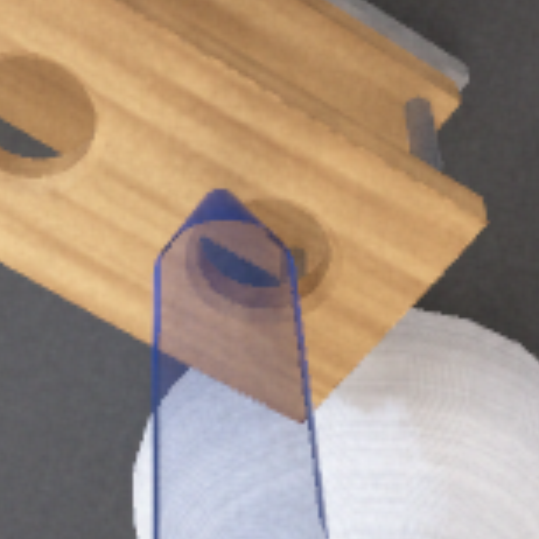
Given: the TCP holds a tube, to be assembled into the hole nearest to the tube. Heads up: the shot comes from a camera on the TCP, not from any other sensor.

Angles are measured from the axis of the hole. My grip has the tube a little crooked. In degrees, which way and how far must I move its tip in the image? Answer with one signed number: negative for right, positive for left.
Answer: -5°
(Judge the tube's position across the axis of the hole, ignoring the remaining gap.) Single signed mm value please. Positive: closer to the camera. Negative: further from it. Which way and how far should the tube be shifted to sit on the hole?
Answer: -12.0
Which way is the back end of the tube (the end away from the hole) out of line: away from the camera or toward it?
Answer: Away from the camera
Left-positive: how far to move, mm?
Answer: -7.2 mm
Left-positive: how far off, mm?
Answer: 7.2 mm
